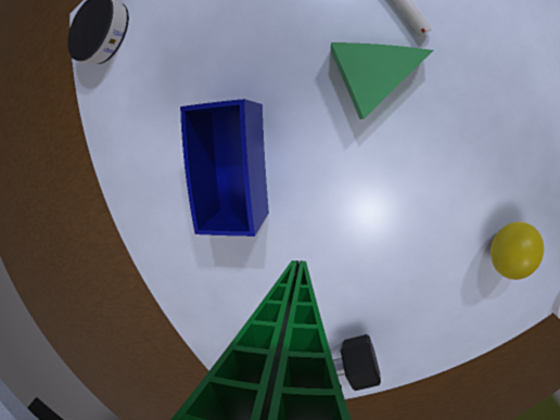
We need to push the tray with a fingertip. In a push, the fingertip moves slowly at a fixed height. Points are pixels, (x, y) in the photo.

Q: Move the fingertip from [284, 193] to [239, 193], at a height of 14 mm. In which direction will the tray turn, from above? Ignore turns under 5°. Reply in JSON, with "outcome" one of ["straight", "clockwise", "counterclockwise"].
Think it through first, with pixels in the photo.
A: In the photo, it goes mostly left.
The center of mass is at [229, 165]. Projected to the push's height, it's at [233, 163].
The push's line passes below the center of mass.
Pushing left, below the center of mass, turns it clockwise.
Answer: {"outcome": "clockwise"}
